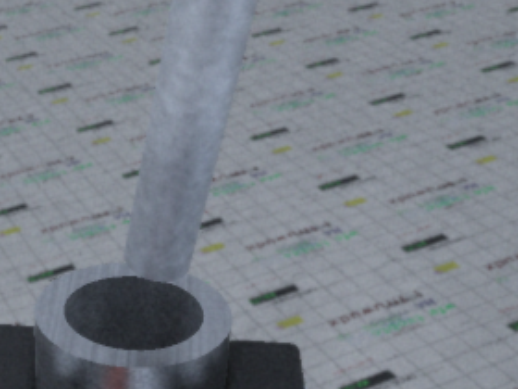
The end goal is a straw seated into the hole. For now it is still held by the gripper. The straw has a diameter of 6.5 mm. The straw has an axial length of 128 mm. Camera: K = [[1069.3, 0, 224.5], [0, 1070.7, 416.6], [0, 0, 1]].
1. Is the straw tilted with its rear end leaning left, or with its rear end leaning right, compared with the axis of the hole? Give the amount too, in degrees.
Right, 7°

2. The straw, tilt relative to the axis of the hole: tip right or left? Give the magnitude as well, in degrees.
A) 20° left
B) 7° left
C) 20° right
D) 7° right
B

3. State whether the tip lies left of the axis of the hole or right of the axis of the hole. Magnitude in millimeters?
Right, 2.0 mm

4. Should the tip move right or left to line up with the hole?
Left

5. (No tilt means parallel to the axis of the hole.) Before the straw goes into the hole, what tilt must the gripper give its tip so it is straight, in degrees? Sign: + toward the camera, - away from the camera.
+13°
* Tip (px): (157, 258)
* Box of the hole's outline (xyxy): [63, 276, 203, 350]
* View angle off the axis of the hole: 58°
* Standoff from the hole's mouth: 6.4 mm
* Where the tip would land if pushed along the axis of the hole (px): (154, 314)
